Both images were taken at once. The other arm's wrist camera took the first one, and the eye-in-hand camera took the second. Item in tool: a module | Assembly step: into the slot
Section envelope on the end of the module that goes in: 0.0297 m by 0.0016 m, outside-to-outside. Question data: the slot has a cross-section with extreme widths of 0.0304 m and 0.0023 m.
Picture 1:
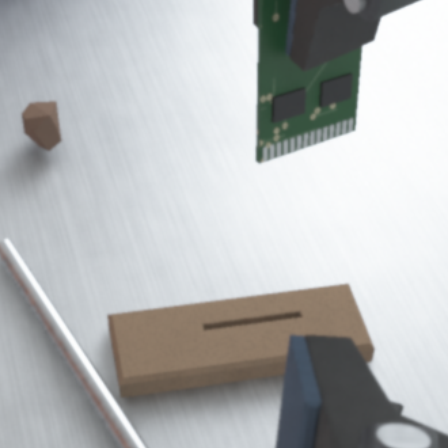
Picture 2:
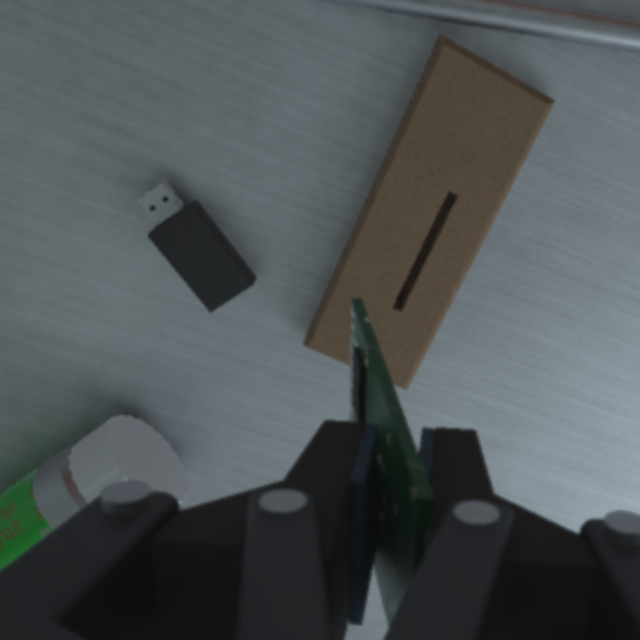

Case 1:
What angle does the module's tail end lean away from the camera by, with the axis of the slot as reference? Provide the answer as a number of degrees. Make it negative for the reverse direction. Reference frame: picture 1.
11

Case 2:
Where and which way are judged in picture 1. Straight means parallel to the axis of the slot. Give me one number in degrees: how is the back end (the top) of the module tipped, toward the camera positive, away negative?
-11°

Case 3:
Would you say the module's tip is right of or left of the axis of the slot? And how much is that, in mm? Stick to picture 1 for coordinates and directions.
right, 10.2 mm

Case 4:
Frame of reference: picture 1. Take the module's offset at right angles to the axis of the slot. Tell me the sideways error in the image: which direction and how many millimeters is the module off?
Right, 10.2 mm

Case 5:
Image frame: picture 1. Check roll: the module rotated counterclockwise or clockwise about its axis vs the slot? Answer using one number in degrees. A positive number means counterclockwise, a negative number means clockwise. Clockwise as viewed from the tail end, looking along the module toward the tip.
23

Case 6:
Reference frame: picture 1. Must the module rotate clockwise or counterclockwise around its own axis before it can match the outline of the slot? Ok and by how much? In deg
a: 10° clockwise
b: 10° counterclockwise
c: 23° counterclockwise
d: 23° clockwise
d

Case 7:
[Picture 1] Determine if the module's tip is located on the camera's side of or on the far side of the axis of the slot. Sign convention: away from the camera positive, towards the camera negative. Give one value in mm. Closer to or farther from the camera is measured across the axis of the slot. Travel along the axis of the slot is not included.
-8.3

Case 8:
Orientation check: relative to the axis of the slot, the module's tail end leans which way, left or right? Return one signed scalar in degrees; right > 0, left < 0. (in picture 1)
-3

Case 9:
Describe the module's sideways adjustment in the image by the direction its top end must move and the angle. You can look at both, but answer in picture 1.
Right, 3°
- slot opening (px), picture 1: (252, 320)
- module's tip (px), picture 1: (306, 146)
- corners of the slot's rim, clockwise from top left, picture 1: (202, 324), (300, 311), (301, 316), (203, 330)
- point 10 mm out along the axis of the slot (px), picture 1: (254, 297)
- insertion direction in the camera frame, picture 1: [-0.02, 0.64, 0.77]
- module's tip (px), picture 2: (354, 385)
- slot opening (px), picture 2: (423, 253)
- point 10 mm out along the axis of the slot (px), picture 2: (425, 264)
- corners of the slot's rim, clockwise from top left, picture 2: (448, 191), (457, 195), (401, 311), (392, 307)
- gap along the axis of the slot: 73.0 mm
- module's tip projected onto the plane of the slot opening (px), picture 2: (368, 260)
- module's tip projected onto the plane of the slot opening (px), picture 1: (284, 344)
